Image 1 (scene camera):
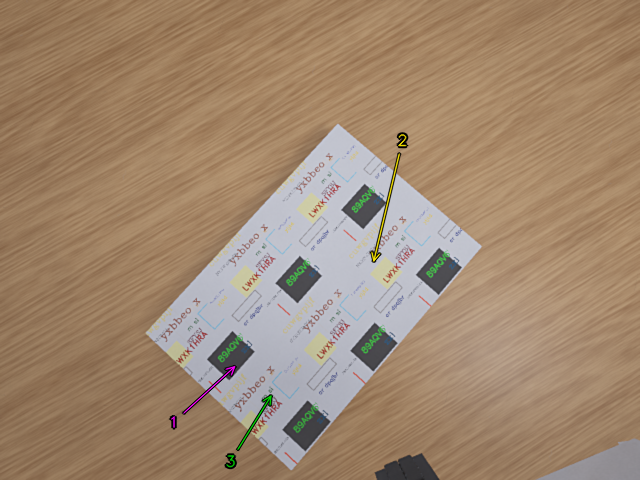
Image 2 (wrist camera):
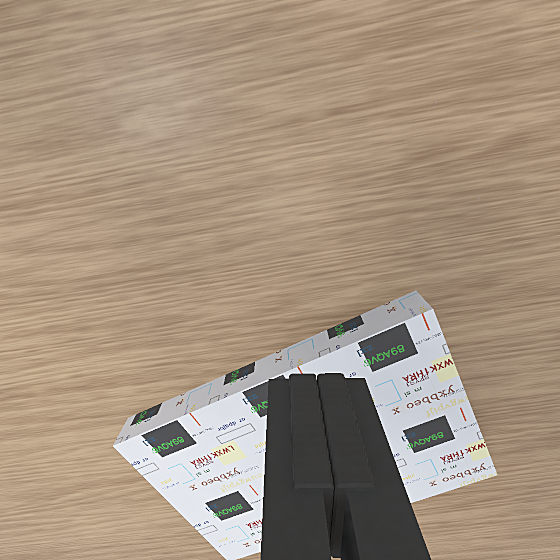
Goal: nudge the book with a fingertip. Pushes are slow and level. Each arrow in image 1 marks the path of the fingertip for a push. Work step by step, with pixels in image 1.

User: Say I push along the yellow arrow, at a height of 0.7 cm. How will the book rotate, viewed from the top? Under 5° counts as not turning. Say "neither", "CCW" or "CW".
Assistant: Center of mass: (315, 289)
Path: (399, 153) to (373, 260)
Looking along the push, its line passes 3.7 cm left of the center of mass.
Pushing on the left turns it clockwise.
Answer: CW
